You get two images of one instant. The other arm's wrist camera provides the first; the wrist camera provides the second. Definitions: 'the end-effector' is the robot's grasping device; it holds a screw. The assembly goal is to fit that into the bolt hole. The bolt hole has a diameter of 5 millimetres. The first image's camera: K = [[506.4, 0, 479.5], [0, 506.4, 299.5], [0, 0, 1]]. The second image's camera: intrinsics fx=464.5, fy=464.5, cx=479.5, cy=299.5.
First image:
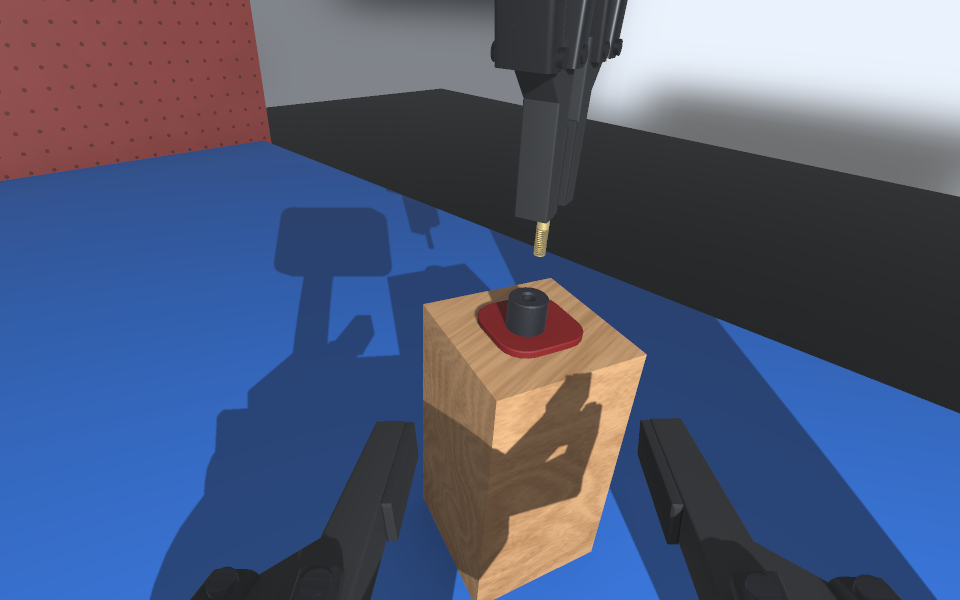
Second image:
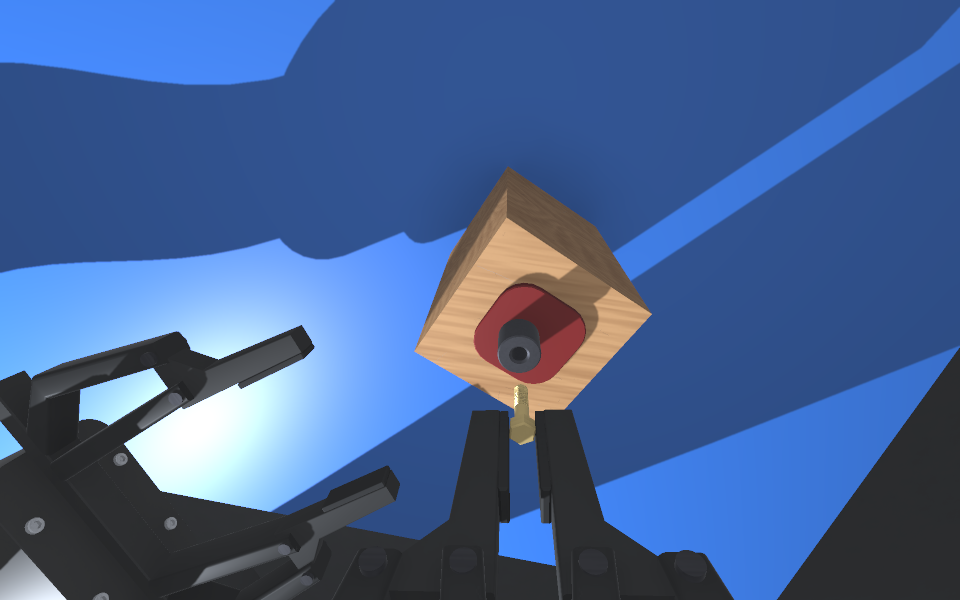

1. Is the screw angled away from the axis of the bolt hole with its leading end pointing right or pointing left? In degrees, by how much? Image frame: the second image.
0°
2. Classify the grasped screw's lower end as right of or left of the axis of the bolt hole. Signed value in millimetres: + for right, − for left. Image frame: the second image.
0.0
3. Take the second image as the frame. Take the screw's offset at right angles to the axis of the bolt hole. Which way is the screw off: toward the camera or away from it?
Away from the camera, 1.6 mm.
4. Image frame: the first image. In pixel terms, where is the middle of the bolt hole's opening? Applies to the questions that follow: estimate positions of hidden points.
(529, 296)
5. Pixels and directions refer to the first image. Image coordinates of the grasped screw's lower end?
(539, 254)
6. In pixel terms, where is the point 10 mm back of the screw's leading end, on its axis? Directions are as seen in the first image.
(543, 225)
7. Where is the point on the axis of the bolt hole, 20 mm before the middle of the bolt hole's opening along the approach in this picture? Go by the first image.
(535, 242)
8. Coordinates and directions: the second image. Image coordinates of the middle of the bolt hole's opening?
(519, 355)
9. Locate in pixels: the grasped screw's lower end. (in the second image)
(520, 389)
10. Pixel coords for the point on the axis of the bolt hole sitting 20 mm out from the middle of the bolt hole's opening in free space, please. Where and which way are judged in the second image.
(520, 392)
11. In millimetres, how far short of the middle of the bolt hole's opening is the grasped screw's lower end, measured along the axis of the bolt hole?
16.3 mm
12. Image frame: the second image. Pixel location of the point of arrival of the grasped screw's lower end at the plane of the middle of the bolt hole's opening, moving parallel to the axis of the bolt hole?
(519, 359)
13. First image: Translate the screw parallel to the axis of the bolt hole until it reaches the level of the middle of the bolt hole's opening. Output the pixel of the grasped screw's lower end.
(533, 297)
